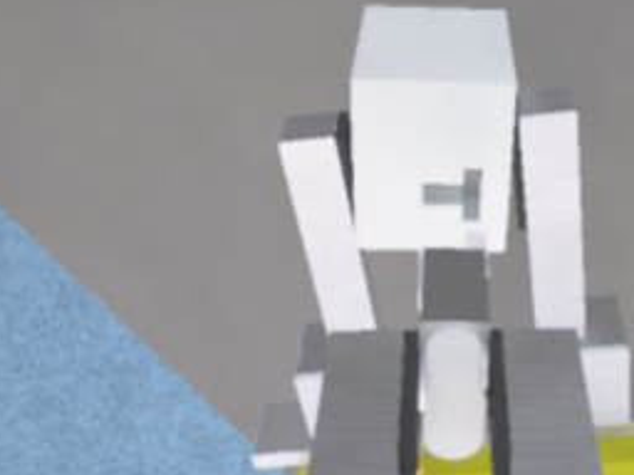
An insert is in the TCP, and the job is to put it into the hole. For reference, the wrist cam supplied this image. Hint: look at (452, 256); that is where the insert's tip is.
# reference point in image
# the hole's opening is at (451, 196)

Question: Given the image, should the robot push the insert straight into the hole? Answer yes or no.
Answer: Yes. It's lined up and straight, so push it straight in.
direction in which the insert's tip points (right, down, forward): [-0.01, -0.60, 0.80]
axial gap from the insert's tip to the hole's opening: 26.8 mm
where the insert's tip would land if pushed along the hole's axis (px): (451, 196)
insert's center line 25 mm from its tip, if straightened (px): (453, 326)
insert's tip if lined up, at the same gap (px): (452, 256)
